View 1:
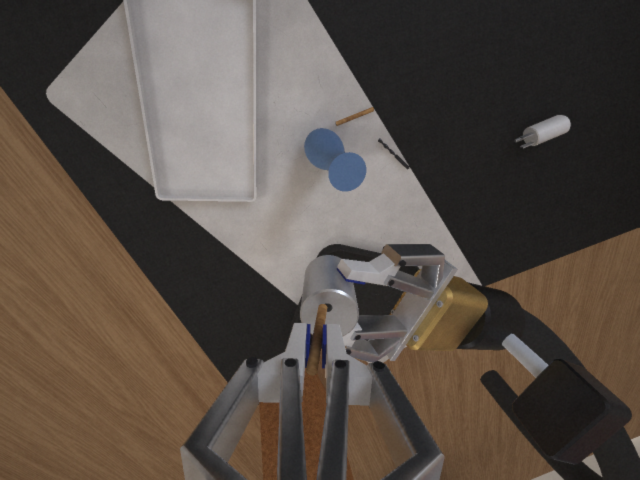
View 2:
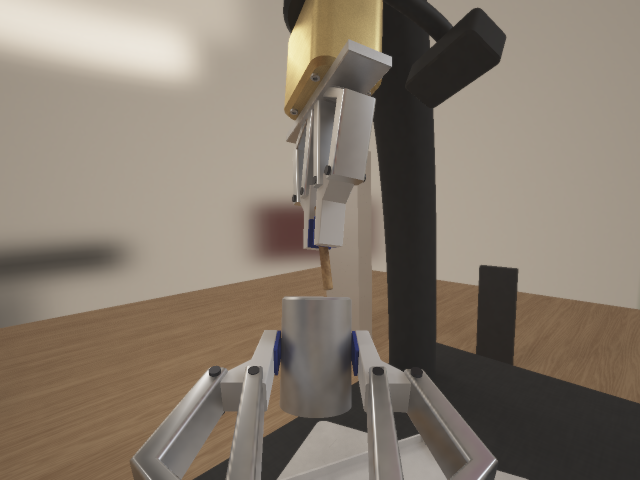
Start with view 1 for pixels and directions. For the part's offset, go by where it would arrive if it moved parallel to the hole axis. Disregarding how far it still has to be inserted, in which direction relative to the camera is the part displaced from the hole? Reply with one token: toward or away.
toward
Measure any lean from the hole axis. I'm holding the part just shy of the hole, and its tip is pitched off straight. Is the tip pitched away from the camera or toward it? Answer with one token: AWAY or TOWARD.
TOWARD
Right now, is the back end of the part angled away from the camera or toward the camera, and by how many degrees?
Away from the camera, 5 degrees
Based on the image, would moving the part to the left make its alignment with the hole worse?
Yes
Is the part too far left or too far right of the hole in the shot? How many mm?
Left, 3 mm
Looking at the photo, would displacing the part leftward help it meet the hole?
No
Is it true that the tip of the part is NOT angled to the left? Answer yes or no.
yes
